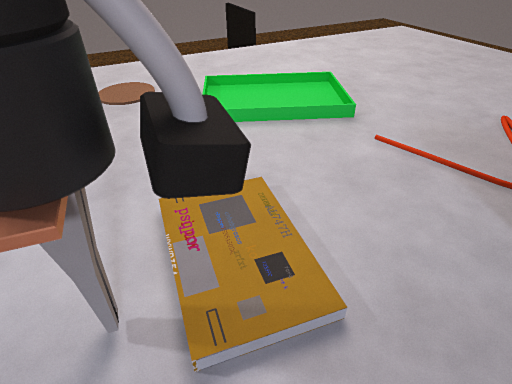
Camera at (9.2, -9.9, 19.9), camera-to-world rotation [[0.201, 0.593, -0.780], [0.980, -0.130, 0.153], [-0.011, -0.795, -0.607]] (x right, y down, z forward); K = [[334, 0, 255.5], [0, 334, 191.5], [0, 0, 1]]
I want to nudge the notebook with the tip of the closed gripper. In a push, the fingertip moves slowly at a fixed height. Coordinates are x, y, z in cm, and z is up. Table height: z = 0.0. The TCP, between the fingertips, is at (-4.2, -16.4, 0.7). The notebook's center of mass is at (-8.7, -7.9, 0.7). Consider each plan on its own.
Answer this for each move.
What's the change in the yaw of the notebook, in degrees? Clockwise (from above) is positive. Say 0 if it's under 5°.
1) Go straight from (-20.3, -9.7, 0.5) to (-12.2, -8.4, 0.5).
0
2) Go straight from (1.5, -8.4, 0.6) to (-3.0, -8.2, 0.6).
0
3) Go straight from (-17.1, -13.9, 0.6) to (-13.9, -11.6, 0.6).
0
